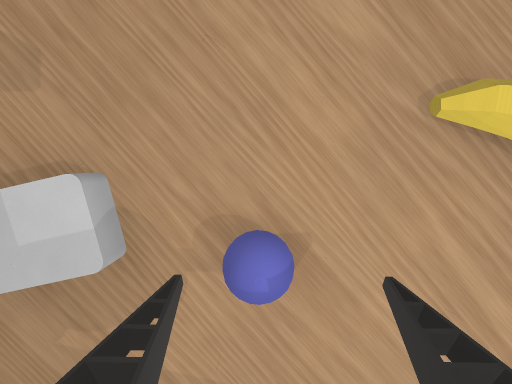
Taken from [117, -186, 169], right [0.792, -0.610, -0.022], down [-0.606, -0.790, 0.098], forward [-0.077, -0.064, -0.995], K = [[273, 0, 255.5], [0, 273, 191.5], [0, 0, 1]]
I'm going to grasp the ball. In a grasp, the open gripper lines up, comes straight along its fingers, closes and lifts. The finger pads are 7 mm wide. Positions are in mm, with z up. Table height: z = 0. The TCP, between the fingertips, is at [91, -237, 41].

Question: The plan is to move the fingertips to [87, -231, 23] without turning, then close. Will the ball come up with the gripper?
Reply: Yes.

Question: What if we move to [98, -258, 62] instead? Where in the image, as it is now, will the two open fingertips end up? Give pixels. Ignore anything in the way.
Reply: [213, 330] and [452, 334]

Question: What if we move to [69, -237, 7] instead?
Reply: [171, 277] and [329, 278]

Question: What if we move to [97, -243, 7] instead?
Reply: [213, 258] and [374, 259]

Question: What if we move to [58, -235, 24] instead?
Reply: [143, 298] and [319, 300]
